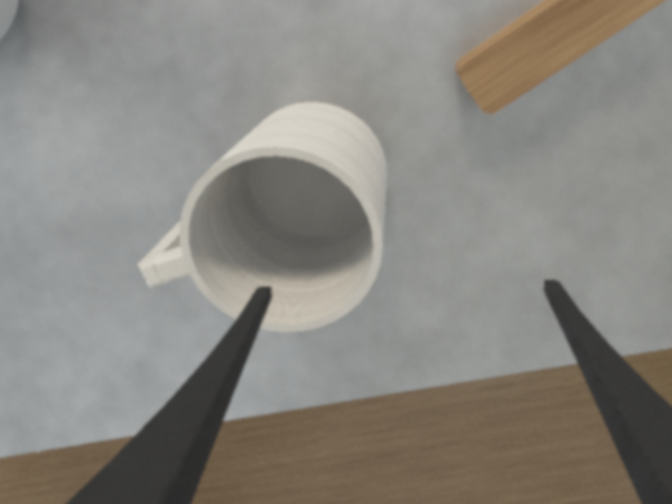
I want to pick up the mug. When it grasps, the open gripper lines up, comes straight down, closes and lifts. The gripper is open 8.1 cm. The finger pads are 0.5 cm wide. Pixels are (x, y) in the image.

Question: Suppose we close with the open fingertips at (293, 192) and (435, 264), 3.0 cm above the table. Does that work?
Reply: Yes
